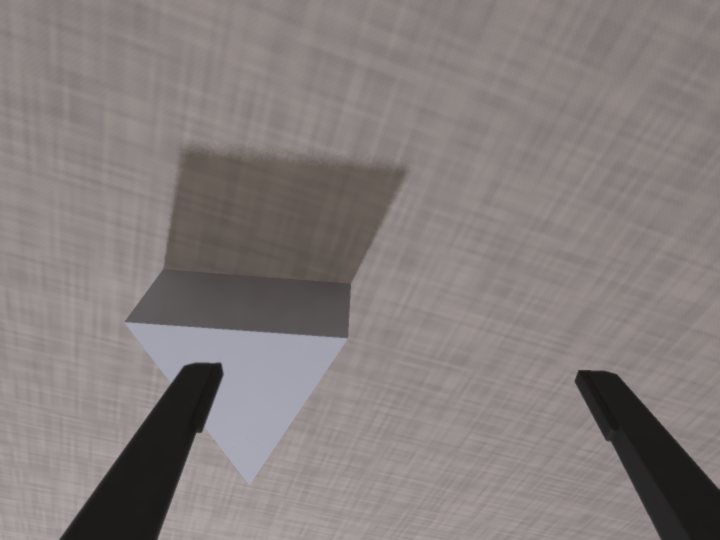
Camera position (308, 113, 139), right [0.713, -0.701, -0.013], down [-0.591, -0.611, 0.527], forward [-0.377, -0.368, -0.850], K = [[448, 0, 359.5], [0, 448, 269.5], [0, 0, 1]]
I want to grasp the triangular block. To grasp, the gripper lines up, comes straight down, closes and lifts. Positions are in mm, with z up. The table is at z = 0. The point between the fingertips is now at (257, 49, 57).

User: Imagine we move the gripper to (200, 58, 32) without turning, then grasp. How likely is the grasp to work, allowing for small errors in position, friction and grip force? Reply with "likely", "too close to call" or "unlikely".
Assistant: too close to call
